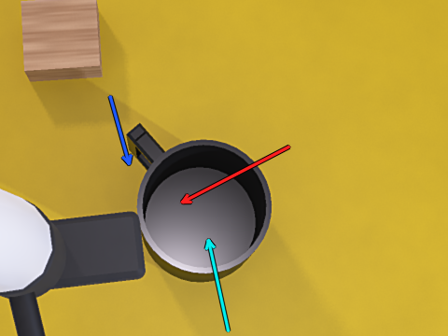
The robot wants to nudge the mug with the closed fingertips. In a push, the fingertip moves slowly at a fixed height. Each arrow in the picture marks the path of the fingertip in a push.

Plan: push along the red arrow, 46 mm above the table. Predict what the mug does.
It slides, and turns counterclockwise by about 25° (seen from above).
